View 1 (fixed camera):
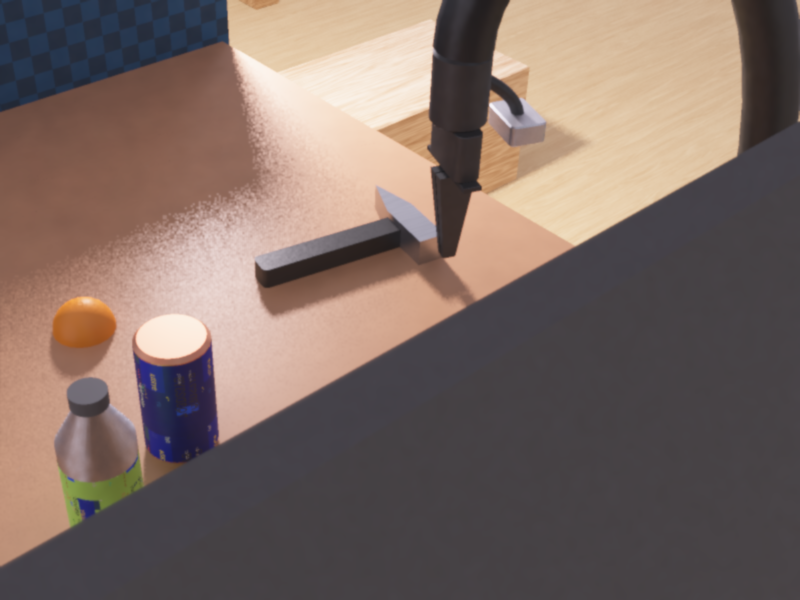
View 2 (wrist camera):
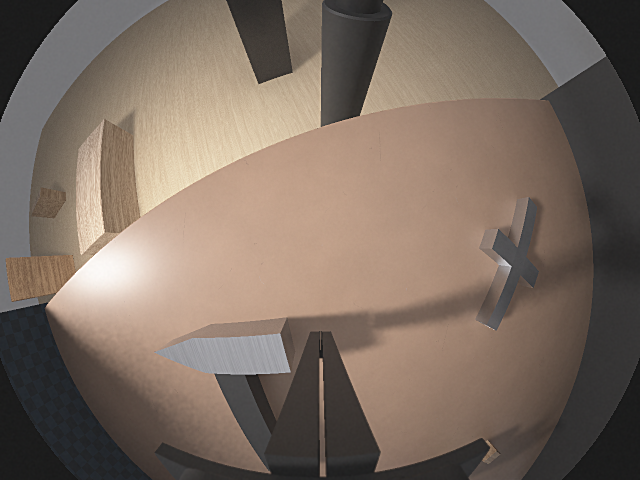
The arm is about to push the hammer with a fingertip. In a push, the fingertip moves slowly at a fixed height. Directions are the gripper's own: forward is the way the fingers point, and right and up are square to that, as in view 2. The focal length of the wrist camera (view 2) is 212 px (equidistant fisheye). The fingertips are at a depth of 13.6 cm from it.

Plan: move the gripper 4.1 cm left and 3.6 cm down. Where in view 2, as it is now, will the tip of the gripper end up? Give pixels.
(267, 378)

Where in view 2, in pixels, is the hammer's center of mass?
(231, 356)

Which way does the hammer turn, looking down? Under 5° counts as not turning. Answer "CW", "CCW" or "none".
CW
